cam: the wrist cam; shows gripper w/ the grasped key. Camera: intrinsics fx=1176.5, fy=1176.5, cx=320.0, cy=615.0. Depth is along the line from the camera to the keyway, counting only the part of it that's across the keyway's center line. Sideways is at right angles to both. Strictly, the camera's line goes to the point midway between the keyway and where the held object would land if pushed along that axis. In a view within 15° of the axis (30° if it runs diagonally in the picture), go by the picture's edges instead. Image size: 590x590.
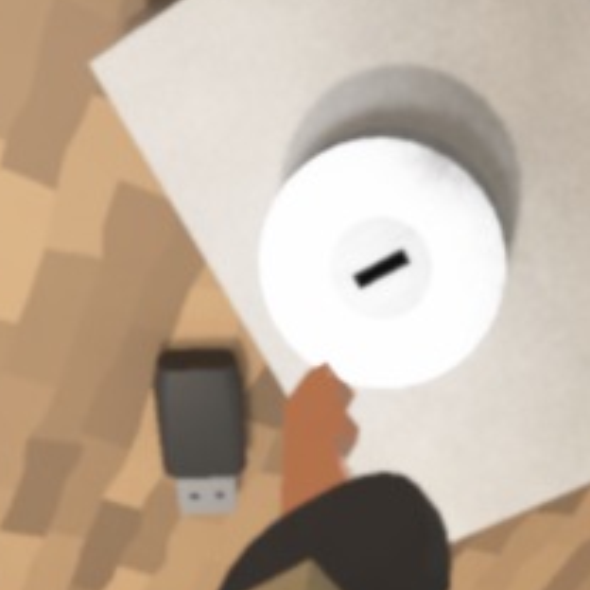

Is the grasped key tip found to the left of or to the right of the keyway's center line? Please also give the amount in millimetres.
left, 1.6 mm

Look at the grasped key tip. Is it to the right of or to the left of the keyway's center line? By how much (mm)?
left, 1.6 mm

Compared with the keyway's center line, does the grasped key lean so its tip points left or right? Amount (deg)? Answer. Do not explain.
left, 12 degrees

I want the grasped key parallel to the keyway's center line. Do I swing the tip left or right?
right

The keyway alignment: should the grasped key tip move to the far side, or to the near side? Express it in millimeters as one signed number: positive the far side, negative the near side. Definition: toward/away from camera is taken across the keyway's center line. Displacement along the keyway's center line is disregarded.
+1.1

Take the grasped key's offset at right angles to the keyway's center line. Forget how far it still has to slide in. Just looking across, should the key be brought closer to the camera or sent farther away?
farther away

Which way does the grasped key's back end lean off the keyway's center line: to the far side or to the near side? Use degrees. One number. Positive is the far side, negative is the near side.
+9

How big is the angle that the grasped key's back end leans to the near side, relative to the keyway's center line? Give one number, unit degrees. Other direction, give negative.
-9
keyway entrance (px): (381, 269)
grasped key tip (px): (323, 372)
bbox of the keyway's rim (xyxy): [350, 246, 412, 291]
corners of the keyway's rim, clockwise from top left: (350, 275), (403, 246), (412, 263), (359, 291)
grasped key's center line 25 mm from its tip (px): (324, 540)
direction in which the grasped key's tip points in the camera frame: [0.00, -0.69, 0.72]
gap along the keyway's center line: 43.2 mm
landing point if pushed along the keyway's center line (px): (373, 256)
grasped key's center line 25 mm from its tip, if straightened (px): (277, 482)
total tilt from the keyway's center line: 15 degrees
